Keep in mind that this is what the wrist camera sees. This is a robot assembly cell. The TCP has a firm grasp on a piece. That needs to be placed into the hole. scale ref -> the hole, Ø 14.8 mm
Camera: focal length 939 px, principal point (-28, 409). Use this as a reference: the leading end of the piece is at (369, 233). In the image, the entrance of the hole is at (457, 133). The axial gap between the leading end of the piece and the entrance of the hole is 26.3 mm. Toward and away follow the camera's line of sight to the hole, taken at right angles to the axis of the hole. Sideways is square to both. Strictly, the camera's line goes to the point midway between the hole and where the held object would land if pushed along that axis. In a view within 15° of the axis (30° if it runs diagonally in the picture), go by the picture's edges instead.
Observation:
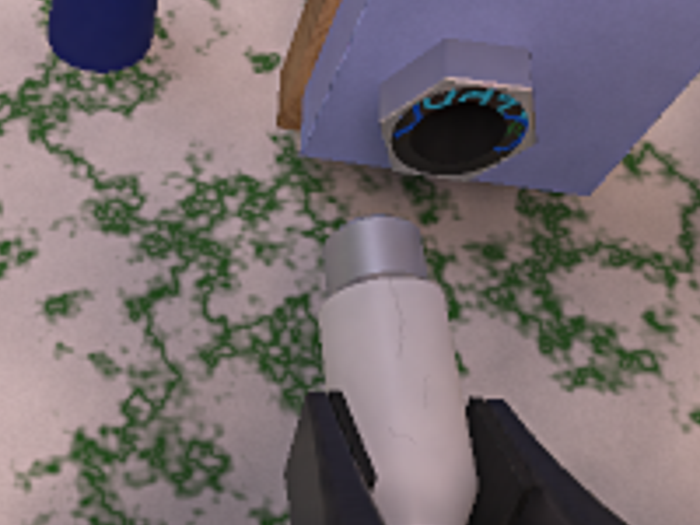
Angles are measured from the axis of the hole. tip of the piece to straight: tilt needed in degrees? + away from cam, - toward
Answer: +4°

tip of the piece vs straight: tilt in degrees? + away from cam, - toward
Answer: -4°

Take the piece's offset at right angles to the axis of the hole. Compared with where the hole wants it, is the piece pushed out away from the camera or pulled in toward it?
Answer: Pulled in

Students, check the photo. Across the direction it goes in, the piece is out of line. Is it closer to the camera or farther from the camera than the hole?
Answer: Closer

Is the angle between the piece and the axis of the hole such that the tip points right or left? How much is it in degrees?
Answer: left, 7 deg

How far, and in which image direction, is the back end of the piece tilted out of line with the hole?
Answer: 7° to the right

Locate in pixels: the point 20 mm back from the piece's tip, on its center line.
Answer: (385, 344)

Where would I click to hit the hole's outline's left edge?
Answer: (409, 139)

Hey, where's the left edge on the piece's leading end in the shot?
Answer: (335, 239)

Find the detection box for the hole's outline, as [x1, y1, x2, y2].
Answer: [409, 101, 507, 163]

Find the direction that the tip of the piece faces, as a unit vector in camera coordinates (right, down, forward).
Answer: [0.06, -0.90, 0.42]

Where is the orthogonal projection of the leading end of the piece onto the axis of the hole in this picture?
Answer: (461, 258)

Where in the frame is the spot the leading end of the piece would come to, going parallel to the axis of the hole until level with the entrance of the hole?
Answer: (371, 110)
